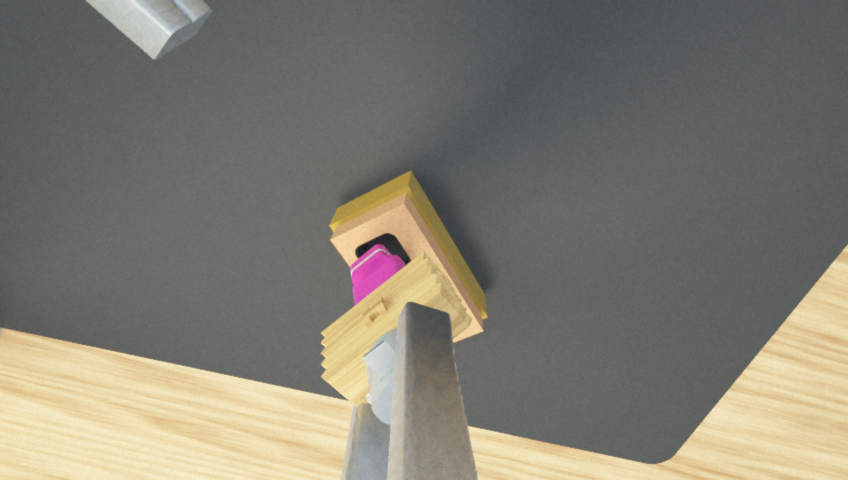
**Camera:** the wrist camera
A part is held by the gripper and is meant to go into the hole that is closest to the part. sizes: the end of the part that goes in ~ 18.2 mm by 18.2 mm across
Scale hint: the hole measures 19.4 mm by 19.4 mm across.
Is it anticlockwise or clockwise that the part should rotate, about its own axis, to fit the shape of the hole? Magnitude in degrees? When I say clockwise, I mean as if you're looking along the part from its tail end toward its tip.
Clockwise, 7 degrees
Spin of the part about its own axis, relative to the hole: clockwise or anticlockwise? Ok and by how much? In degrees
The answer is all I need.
Anticlockwise, 7 degrees
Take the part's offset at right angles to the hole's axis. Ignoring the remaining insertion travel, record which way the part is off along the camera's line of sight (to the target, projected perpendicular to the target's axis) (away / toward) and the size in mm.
Away, 4 mm
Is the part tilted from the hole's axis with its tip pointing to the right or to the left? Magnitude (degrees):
Left, 12 degrees
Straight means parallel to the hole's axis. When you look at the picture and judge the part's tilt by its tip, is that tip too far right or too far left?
The tip is too far left.
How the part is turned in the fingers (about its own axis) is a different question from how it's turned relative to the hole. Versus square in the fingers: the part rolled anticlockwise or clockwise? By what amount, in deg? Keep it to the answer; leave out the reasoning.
Clockwise, 33 degrees
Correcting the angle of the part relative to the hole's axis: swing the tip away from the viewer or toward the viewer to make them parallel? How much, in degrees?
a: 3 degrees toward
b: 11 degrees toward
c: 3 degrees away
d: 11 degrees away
b
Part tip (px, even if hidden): (376, 267)
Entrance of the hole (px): (383, 257)
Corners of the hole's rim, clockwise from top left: (353, 249), (391, 232), (413, 265), (376, 282)
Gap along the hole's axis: 3 mm
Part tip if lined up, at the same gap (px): (382, 262)
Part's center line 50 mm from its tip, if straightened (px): (357, 345)
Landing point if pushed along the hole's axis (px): (377, 263)
